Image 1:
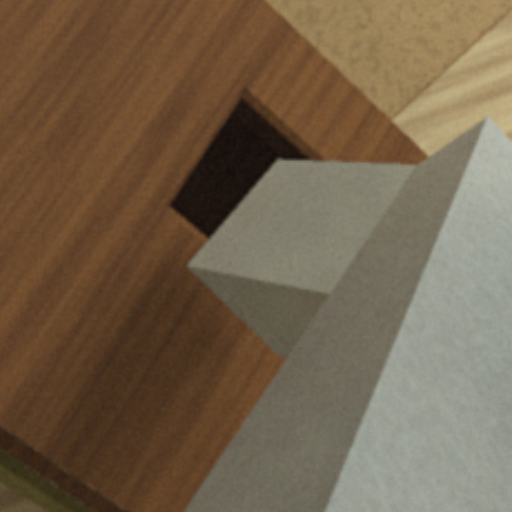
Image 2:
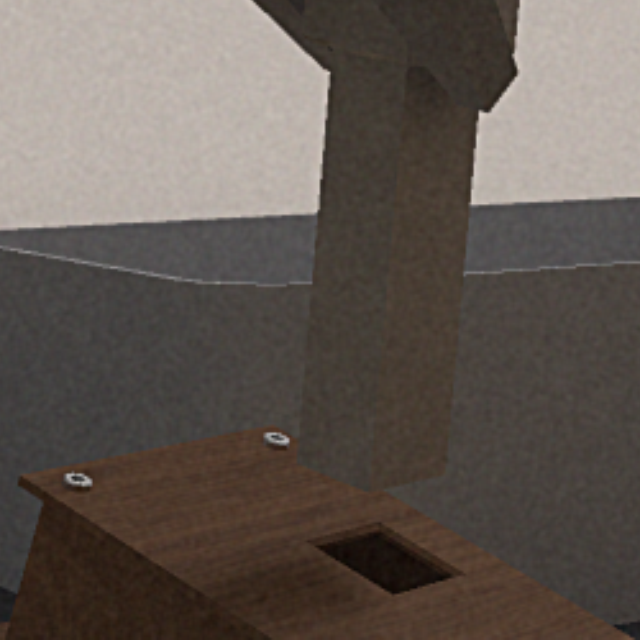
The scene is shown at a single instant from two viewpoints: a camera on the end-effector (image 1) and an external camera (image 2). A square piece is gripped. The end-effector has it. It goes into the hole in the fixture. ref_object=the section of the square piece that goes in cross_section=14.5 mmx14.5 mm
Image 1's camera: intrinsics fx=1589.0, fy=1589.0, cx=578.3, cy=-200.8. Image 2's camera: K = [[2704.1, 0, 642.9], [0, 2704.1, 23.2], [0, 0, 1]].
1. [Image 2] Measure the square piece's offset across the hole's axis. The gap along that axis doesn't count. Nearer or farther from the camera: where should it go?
farther
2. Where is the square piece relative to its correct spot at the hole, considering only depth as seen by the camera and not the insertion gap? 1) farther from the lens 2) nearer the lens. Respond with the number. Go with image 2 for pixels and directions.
2
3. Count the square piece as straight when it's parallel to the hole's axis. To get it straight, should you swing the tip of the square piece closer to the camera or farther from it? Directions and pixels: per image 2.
farther
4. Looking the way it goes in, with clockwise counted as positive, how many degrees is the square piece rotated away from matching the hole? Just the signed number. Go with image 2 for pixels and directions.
+7
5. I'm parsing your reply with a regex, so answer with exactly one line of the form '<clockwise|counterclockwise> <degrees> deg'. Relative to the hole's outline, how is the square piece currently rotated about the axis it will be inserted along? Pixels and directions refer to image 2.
clockwise 7 deg
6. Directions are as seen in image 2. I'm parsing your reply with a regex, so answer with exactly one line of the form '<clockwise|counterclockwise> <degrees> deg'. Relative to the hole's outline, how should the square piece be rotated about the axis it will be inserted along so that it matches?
counterclockwise 7 deg
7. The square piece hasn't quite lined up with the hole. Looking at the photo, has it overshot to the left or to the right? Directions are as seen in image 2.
It has overshot to the left.
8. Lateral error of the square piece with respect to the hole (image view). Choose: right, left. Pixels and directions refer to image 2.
Left
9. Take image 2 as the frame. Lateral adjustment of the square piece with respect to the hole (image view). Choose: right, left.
Right
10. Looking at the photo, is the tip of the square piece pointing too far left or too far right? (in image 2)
It's pointing too far right.
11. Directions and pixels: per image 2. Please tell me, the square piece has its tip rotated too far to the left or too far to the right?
Too far to the right.
